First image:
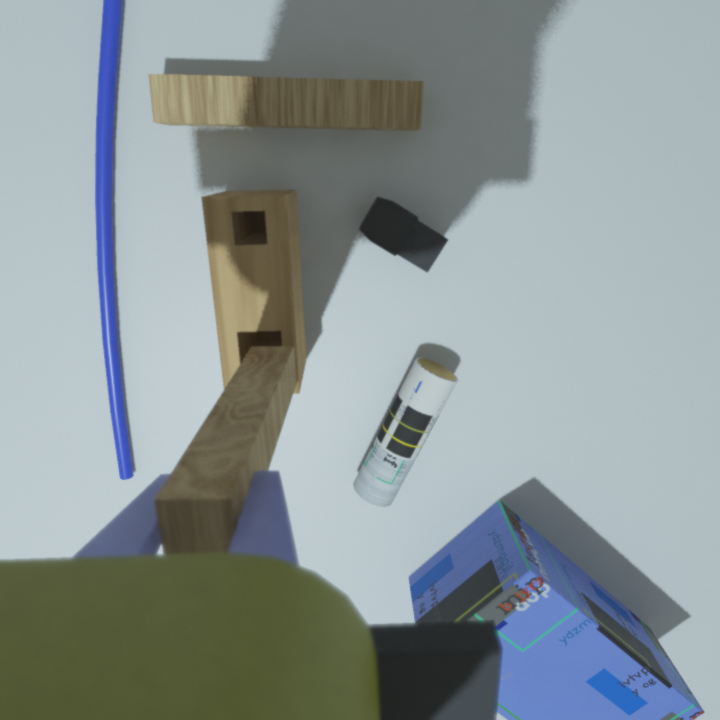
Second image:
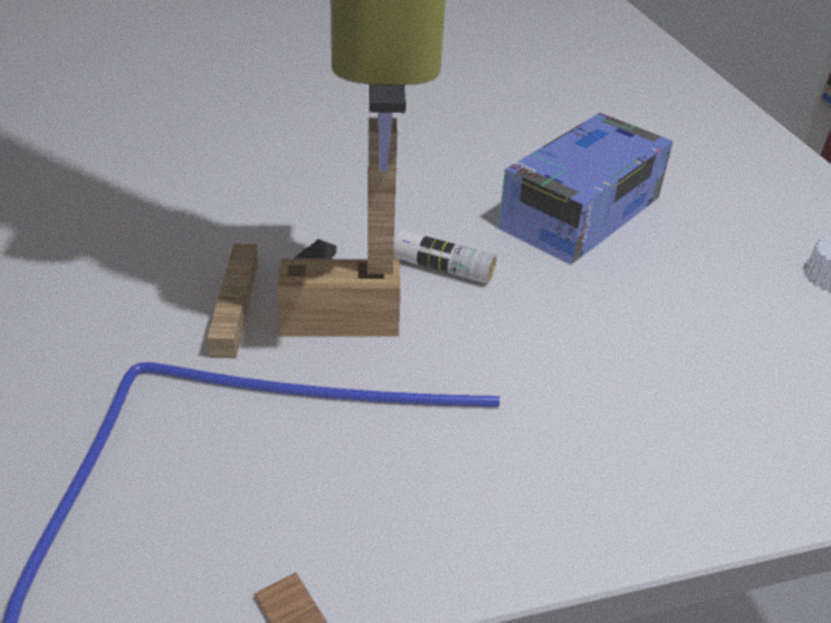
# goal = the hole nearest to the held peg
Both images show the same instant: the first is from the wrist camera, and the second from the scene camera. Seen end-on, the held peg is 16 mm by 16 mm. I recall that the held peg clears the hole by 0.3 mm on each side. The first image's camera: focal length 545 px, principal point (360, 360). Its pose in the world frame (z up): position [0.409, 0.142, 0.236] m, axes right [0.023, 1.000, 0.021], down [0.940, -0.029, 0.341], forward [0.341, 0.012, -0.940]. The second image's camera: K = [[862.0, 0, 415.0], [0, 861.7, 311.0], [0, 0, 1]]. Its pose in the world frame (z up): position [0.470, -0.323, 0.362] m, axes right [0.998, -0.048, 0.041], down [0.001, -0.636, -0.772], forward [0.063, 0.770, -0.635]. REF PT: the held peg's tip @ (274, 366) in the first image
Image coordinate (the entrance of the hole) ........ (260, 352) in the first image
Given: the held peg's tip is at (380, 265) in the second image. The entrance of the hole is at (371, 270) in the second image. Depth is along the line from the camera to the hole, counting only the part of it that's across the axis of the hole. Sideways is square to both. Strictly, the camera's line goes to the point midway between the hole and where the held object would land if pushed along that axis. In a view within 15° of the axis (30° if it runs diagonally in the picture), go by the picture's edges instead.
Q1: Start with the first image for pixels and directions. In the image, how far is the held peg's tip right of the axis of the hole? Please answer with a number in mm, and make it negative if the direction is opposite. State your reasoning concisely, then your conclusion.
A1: Leading end at (274, 366), hole at (260, 352)
Gap along the axis ≈ 0.4 mm
Pushed straight in, it lands at (274, 365)
Its miss has a component of 17.5 px right
Scale that way ≈ 2.66 px/mm
Offset = 17.5 / 2.66 = 6.6 mm
=> 6.6
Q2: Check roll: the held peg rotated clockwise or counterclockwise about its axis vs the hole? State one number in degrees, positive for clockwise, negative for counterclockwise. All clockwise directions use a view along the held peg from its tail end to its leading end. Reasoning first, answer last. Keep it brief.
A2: Across its leading end, its midline runs from (253, 366) to (294, 365)
Matched to the hole, that would run from (253, 366) to (294, 365)
So it's rolled about 0°
=> 0
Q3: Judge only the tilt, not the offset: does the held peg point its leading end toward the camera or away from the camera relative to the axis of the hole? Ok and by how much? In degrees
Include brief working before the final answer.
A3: If it were straight, the held peg would be seen about 22° from end-on
It's seen about 23° from end-on
Its tail end leans 23 - 22 = 1° away from the camera, so its leading end points toward the camera
=> toward, 1°
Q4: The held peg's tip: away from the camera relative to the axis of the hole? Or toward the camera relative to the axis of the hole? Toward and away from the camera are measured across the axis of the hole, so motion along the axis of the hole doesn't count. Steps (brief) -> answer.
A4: The first image: leading end at (274, 366), hole at (260, 352)
The second image: leading end at (380, 265), hole at (371, 270)
Let g be the gap along the axis, d the offset away from the first image's camera, and s the offset to the right in the first image
s ≈ 6.6 mm
In the first image it looks 2.8 mm out along the axis: 0.36 g + 0.93 d - 0.04 s = 2.8
In the second image it looks 3.2 mm out along the axis: 0.8 g - 0.25 d + 0.55 s = 3.2
Solving: g = 0.4 mm, d = 3.1 mm
=> away
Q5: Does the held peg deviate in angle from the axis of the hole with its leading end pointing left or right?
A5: right
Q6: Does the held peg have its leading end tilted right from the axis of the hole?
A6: yes
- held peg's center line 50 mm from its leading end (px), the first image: (246, 425)
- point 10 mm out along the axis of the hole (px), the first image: (256, 361)
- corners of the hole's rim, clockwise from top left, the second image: (357, 262), (384, 263), (384, 279), (357, 278)
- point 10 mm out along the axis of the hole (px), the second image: (371, 257)
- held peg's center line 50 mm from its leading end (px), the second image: (381, 199)
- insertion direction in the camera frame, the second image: [-0.04, 0.77, 0.63]
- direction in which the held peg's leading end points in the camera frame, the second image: [-0.04, 0.75, 0.66]
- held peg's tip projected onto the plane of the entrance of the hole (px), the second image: (380, 266)
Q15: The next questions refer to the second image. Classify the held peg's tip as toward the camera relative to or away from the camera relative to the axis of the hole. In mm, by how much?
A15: away, 4.7 mm
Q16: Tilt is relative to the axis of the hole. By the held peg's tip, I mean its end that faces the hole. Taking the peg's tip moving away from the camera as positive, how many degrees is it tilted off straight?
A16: 2°
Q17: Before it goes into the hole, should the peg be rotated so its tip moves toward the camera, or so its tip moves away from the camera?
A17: It should be rotated so its tip moves toward the camera.
